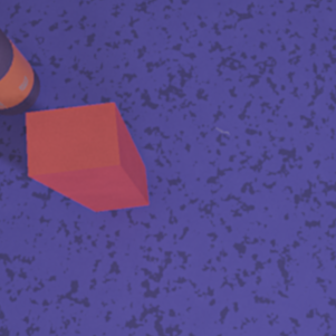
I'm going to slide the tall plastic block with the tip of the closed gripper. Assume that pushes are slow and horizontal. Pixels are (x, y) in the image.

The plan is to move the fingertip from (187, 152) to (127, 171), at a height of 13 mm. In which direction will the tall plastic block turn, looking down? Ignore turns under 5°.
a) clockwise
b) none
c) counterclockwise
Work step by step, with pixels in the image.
In the image, it goes mostly left.
The center of mass is at (102, 170). Projected to the push's height, it's at (117, 186).
The push's line passes above the center of mass.
Pushing left, above the center of mass, turns it counterclockwise.
Answer: c
